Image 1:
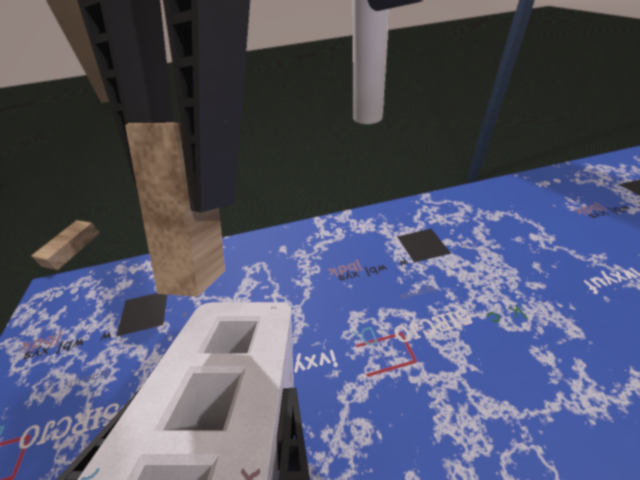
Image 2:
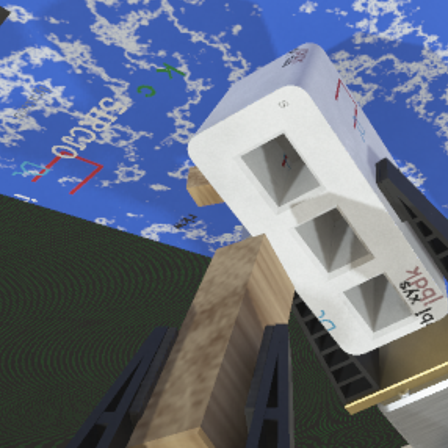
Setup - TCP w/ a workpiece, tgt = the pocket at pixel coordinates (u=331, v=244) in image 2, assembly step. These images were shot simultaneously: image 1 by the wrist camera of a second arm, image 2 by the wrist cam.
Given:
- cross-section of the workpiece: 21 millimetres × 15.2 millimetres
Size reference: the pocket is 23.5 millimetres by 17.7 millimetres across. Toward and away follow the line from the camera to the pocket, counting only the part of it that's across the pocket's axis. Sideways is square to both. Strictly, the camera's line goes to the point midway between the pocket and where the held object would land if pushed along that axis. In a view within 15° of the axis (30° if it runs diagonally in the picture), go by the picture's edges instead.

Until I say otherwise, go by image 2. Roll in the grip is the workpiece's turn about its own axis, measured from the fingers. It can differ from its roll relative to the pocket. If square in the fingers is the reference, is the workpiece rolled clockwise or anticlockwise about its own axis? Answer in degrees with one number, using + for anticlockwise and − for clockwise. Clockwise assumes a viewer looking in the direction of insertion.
+20.2
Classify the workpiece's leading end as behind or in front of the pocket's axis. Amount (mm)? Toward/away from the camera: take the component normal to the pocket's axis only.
in front, 11.0 mm
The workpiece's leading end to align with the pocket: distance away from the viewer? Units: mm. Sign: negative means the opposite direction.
+11.0
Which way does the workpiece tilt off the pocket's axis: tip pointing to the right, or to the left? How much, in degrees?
right, 0.2 deg
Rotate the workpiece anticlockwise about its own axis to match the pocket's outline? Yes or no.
yes
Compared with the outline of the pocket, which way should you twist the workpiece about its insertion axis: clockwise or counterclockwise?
Twist it counterclockwise.
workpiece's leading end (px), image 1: (194, 282)
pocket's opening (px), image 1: (205, 394)
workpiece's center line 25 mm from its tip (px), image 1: (184, 217)
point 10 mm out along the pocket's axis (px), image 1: (202, 369)
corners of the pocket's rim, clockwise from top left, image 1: (192, 369), (240, 369), (222, 426), (162, 426)
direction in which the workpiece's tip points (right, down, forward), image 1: [0.01, 0.95, 0.32]
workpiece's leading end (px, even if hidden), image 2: (257, 267)
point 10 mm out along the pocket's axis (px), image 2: (329, 263)
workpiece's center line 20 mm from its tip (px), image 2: (239, 323)
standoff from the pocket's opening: 29.4 mm
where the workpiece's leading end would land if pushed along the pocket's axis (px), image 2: (275, 207)
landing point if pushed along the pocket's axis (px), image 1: (203, 349)
